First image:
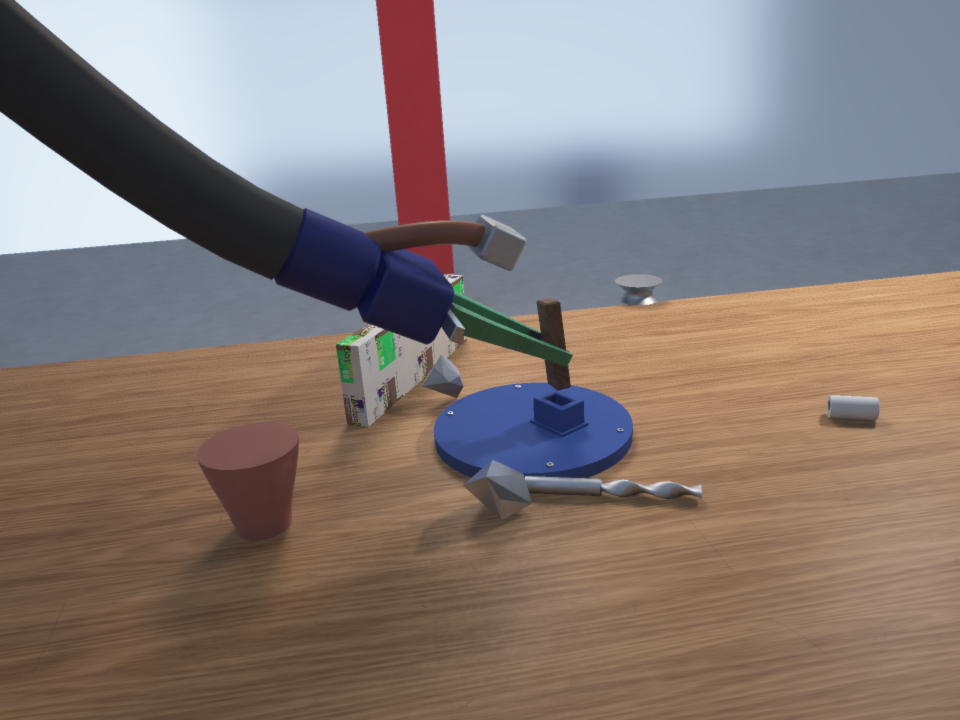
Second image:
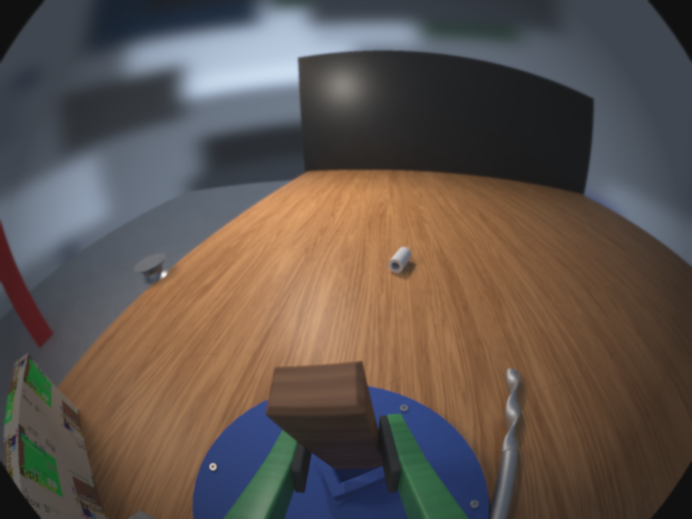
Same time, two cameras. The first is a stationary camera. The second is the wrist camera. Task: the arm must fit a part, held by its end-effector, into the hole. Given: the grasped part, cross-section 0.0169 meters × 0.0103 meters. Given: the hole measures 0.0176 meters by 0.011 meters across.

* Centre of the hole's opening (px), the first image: (558,398)
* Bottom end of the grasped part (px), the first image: (559,386)
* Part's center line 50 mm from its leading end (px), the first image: (549,314)
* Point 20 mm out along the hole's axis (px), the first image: (557,371)
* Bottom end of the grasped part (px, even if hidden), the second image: (358,456)
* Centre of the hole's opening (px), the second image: (356,463)
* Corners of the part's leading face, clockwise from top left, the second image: (338,447), (378,444), (379,464), (338,466)
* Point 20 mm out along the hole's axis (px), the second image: (355,449)
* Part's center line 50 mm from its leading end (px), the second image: (325,406)
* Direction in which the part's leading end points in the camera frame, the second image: [0.17, 0.82, 0.54]
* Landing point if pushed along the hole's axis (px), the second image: (358,462)
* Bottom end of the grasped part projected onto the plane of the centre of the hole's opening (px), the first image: (559,399)
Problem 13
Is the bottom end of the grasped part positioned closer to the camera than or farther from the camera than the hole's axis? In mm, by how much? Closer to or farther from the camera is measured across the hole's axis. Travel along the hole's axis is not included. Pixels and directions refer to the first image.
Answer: Closer, 0.8 mm
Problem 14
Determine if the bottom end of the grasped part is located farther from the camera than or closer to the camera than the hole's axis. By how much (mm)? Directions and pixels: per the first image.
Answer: Closer, 0.8 mm
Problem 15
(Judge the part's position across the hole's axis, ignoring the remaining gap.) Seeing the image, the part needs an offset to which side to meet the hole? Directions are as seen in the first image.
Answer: The left
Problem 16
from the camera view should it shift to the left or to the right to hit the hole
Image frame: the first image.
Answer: to the left
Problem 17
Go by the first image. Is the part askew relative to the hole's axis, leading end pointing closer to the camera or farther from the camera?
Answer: Closer
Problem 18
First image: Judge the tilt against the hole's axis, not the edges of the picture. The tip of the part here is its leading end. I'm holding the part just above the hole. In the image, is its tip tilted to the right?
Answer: Yes
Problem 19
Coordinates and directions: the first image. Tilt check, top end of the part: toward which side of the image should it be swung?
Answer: Right
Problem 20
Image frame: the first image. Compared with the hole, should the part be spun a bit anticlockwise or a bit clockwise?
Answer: anticlockwise
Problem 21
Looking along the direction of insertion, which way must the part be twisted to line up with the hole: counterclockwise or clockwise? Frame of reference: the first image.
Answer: counterclockwise
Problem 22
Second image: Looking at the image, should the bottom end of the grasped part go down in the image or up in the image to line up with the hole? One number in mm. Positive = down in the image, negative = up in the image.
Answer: 0.5
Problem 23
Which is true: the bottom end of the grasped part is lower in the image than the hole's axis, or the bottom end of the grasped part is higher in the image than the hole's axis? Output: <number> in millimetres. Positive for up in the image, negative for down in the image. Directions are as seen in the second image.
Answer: 0.5
